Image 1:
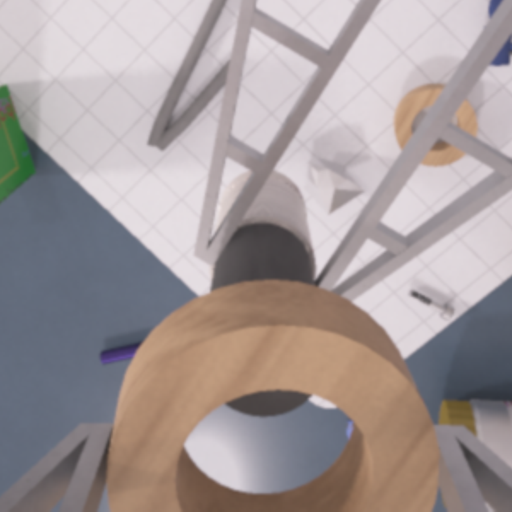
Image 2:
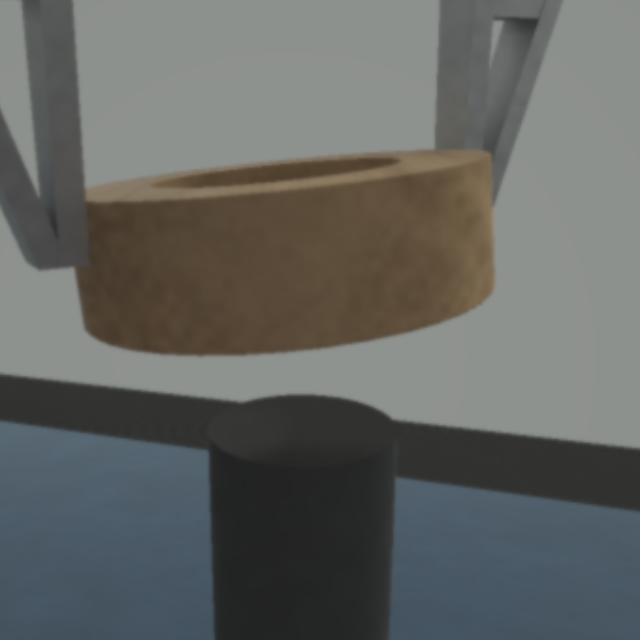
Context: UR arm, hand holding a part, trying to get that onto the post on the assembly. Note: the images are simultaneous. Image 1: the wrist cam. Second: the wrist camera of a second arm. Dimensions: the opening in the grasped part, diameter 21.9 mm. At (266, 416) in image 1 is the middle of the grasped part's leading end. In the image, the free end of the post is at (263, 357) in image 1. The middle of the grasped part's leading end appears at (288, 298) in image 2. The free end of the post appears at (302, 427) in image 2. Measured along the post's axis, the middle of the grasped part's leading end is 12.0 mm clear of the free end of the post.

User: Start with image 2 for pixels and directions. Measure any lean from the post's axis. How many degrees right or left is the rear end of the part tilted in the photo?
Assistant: 6° left.

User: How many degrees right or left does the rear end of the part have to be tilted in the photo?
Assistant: 6° right.

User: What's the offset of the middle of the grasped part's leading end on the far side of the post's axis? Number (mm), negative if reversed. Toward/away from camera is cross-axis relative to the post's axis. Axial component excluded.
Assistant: 1.4

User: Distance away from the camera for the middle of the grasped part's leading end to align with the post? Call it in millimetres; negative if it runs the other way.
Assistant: -1.4

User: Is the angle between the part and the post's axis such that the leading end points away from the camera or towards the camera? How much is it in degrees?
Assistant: 2 degrees towards
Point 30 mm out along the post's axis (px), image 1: (264, 493)
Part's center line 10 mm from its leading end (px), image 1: (273, 470)
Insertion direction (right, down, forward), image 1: [0.02, -0.14, 0.99]
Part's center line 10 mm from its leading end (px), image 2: (277, 188)
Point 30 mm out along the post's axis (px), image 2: (304, 93)
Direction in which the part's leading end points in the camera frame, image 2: [0.10, 0.96, 0.28]
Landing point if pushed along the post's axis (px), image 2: (288, 421)
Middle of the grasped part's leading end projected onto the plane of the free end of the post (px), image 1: (266, 370)
